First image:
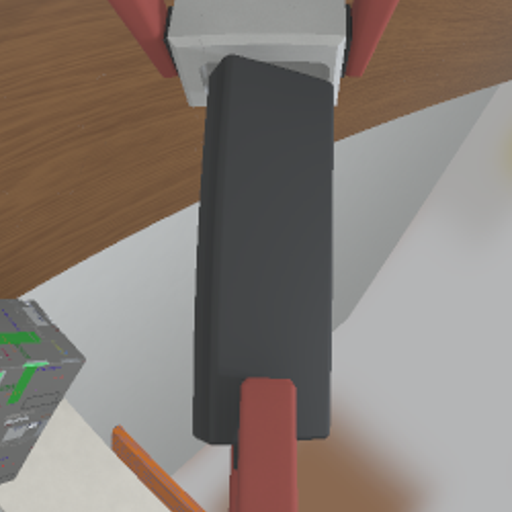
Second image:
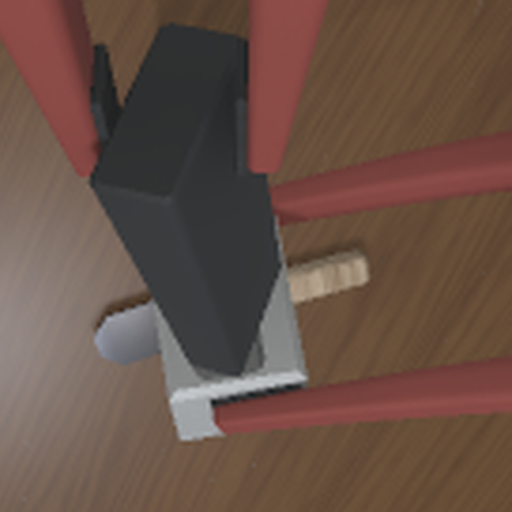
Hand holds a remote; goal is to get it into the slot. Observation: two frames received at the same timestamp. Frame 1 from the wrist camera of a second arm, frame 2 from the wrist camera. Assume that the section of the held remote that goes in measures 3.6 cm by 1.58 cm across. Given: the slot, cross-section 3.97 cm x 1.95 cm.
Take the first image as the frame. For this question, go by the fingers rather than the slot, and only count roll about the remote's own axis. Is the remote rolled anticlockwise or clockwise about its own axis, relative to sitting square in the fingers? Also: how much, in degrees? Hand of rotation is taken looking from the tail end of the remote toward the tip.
19° clockwise
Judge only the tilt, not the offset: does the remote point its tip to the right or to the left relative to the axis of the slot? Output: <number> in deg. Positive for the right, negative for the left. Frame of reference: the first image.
0
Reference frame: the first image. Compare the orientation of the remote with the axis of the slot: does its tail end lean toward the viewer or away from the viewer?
Away
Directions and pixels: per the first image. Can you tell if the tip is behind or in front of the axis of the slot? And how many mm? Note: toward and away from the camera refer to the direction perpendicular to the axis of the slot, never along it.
4.1 mm in front
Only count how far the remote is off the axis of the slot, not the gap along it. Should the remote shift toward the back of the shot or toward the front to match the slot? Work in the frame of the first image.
Toward the back
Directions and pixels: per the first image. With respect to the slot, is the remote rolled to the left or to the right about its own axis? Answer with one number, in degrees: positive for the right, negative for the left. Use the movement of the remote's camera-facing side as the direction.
29
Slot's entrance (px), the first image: (265, 79)
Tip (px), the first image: (272, 77)
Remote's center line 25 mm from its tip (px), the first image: (268, 150)
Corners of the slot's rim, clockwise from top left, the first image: (197, 63), (330, 62), (326, 98), (206, 97)
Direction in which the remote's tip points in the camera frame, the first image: [0.02, -1.00, 0.01]
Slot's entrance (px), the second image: (219, 309)
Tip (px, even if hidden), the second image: (235, 312)
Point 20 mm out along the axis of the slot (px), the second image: (217, 281)
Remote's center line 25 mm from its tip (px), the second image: (224, 278)
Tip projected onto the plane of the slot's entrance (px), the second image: (235, 314)
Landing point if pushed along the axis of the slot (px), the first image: (272, 72)
